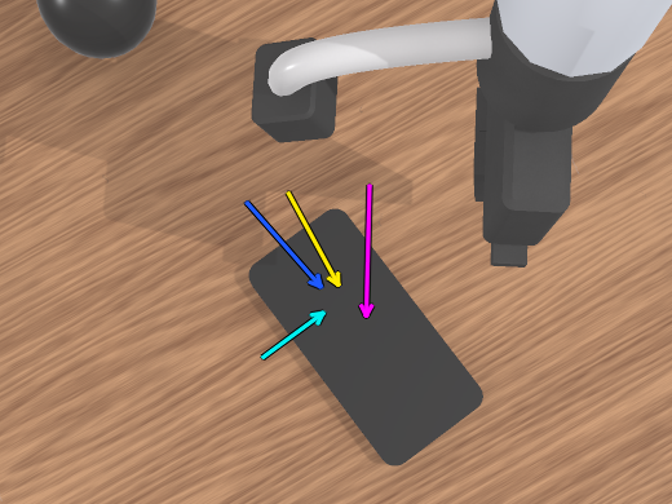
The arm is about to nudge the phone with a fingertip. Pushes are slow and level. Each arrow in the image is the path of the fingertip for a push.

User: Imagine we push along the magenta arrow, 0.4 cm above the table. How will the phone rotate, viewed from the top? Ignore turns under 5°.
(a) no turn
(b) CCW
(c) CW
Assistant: b
